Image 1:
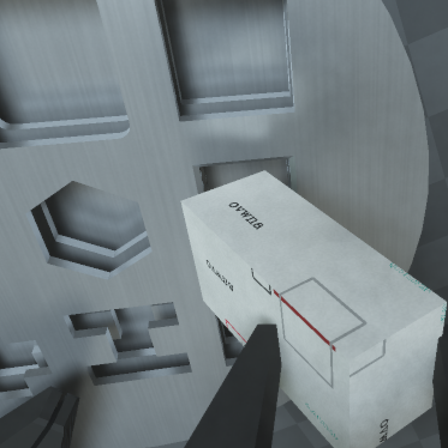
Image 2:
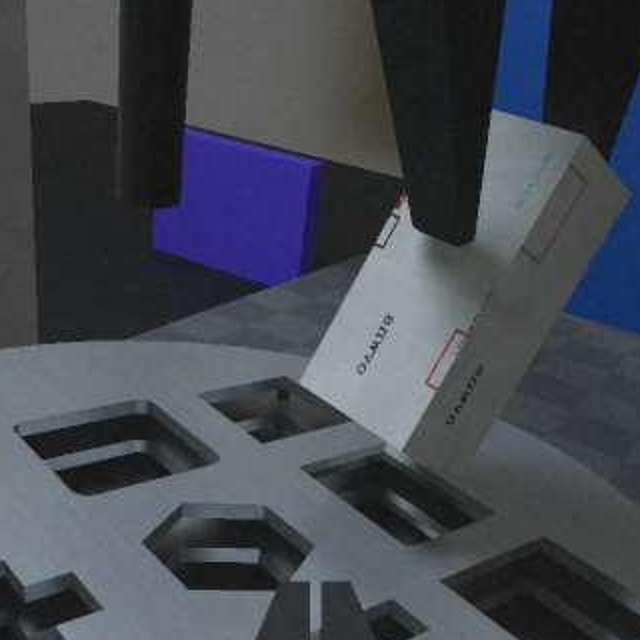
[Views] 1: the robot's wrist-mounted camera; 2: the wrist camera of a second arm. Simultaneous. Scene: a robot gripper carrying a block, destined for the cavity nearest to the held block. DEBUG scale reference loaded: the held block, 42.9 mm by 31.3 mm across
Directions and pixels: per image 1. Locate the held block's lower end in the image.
(233, 237)
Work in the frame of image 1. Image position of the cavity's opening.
(251, 216)
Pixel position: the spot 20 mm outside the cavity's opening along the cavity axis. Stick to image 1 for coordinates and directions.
(254, 246)
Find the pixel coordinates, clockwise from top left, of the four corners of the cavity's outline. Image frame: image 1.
(198, 169), (289, 161), (297, 256), (217, 266)
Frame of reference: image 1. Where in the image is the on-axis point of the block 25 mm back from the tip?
(271, 272)
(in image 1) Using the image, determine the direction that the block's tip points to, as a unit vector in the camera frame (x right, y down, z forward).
[-0.62, -0.50, 0.61]
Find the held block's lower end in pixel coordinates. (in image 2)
(379, 429)
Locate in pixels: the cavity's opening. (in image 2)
(396, 489)
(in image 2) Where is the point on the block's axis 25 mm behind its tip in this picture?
(424, 351)
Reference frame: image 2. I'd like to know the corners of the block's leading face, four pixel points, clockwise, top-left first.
(298, 383), (362, 411), (461, 476), (401, 451)
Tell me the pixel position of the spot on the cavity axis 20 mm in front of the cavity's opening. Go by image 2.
(408, 429)
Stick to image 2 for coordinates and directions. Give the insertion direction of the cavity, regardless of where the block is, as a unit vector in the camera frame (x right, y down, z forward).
[-0.12, 0.85, 0.52]
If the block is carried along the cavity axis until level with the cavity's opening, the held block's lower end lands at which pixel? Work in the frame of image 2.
(368, 488)
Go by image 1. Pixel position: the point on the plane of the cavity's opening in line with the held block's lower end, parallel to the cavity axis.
(231, 208)
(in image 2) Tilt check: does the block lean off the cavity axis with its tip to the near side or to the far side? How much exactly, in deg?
near side, 21°
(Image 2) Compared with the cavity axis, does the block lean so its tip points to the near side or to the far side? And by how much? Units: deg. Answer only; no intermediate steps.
near side, 21°
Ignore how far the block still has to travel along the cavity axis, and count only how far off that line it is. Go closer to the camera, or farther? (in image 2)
Farther.
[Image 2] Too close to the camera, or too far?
Too close.
